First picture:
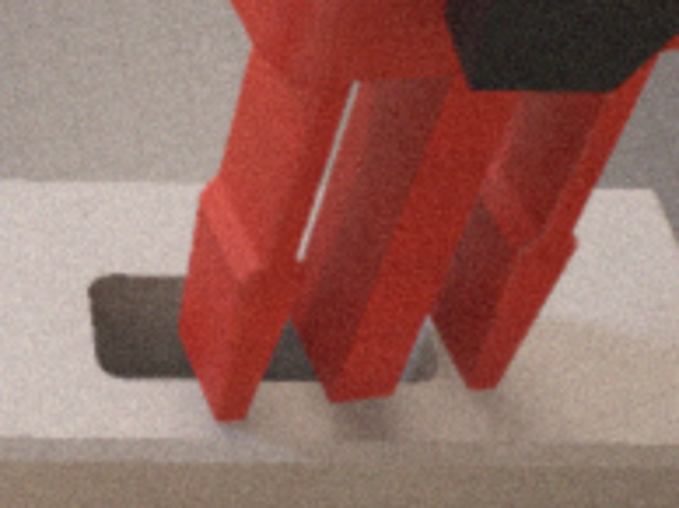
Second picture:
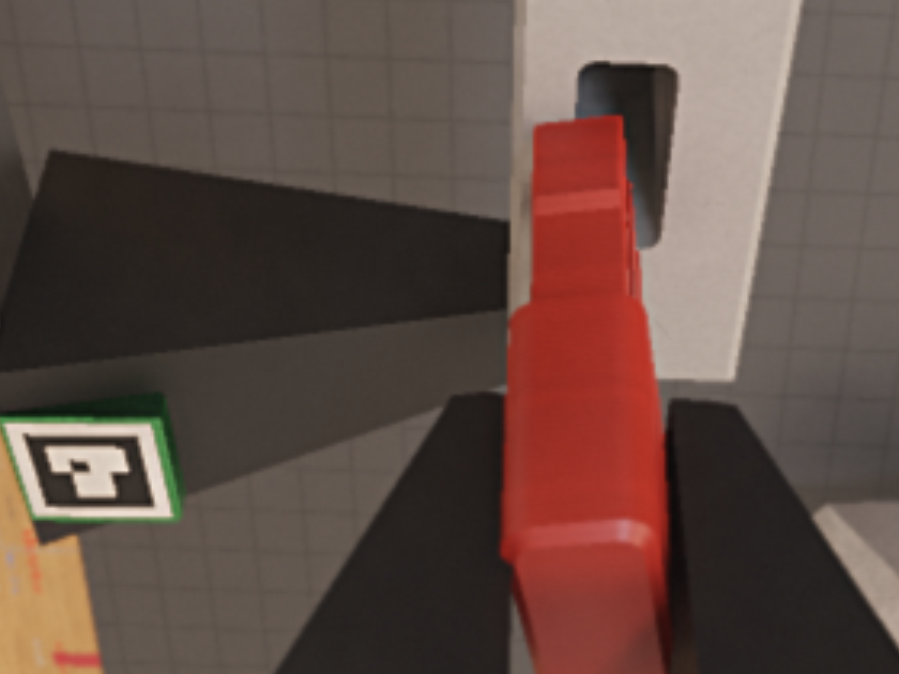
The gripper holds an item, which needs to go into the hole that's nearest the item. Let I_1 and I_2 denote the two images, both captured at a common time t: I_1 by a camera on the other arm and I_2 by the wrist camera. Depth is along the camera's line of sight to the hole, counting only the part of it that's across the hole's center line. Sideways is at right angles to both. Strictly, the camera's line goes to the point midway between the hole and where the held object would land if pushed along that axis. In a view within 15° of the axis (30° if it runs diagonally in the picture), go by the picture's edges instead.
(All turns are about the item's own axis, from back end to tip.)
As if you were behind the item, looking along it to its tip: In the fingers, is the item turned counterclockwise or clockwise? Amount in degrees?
Counterclockwise, 10°
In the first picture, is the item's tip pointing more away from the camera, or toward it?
Away
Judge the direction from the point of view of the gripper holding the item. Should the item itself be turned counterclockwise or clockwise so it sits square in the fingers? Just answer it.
Clockwise
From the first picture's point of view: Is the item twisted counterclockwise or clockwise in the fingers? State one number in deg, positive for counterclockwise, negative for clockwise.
10
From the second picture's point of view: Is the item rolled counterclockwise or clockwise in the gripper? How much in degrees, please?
Counterclockwise, 10°
